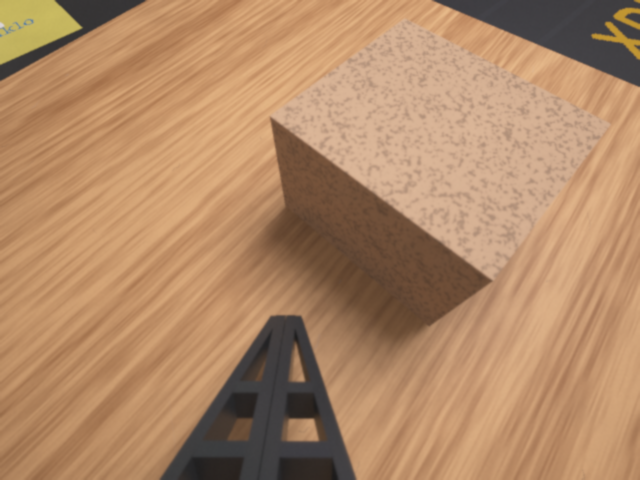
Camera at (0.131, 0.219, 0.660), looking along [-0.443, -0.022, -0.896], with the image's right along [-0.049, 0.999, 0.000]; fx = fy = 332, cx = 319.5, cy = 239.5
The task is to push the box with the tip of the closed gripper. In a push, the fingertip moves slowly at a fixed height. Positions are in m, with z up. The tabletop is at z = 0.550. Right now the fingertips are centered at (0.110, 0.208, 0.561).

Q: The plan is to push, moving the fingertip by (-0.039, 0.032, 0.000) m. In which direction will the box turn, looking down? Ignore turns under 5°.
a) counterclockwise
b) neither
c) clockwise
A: b
